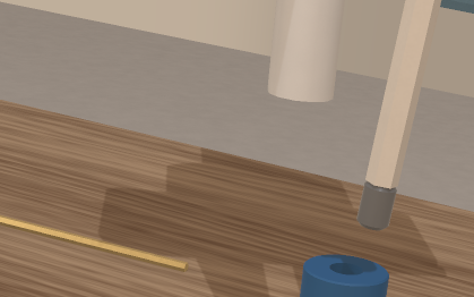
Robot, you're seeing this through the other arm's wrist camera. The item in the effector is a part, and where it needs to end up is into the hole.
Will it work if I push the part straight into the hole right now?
No. Tilt the part's top 5° to the left, pivoting on its bottom. Move the part 4.6 mm to the left and 1.7 mm nearer to the camera. Then slide it straight in.
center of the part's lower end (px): (371, 225)
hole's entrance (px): (346, 268)
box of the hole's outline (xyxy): [329, 262, 363, 275]
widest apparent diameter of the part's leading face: 25 px
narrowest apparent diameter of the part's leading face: 8 px
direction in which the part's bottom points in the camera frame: [-0.21, 0.92, 0.34]
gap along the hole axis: 11.0 mm
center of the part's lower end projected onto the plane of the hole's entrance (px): (365, 269)
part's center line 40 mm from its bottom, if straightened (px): (395, 58)
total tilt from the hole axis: 5°
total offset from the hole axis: 4.9 mm
